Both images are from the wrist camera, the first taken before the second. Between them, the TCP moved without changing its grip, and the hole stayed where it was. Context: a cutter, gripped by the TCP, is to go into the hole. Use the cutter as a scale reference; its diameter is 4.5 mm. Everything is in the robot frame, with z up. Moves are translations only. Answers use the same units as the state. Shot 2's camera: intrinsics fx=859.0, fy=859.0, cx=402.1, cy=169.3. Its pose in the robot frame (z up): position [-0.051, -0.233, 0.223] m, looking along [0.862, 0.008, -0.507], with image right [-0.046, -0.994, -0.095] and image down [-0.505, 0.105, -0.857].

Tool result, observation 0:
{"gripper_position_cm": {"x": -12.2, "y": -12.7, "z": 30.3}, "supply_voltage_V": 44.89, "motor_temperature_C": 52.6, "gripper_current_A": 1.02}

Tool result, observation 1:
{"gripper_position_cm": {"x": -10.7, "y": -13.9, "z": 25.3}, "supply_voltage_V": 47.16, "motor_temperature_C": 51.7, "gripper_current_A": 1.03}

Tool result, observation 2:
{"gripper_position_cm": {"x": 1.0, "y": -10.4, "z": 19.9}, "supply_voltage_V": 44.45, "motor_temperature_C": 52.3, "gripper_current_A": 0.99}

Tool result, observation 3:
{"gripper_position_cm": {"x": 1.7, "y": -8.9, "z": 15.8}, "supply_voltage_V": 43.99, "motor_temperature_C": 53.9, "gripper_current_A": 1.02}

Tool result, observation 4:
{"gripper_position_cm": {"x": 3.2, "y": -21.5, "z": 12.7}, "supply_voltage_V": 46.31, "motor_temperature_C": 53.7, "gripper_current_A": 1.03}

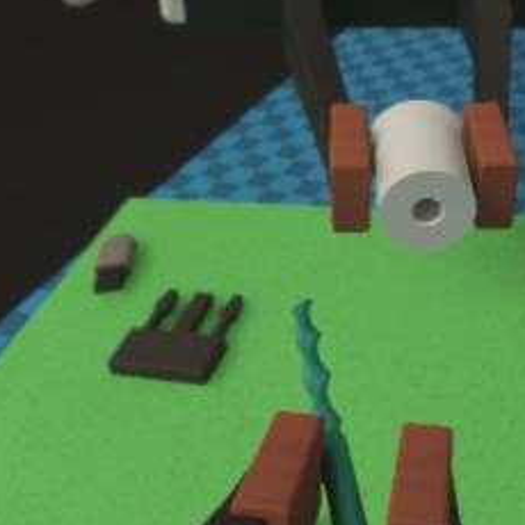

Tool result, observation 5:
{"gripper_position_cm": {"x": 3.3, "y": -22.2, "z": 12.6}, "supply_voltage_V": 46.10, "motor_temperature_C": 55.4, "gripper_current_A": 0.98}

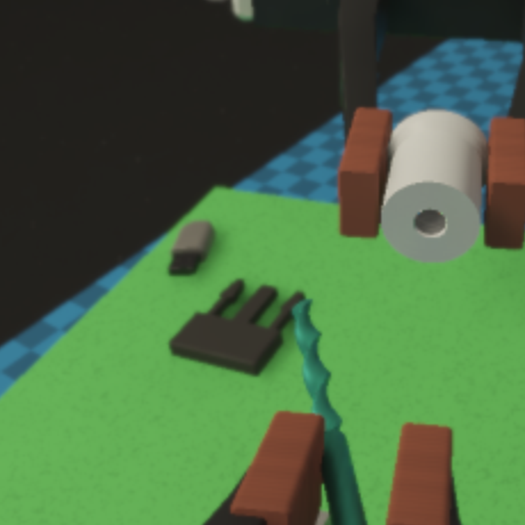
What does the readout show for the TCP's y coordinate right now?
-22.2

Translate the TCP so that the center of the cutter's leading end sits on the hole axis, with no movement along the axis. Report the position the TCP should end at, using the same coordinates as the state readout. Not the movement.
{"x": 2.9, "y": -24.6, "z": 14.2}

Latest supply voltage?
46.10 V

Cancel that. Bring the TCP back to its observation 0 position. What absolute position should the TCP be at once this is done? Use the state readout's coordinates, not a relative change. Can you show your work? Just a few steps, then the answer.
Now at {"x": 3.3, "y": -22.2, "z": 12.6}
Move by {"x": -15.5, "y": 9.5, "z": 17.7}
x: 3.3 - 15.5 = -12.2
y: -22.2 + 9.5 = -12.7
z: 12.6 + 17.7 = 30.3
So: {"x": -12.2, "y": -12.7, "z": 30.3}
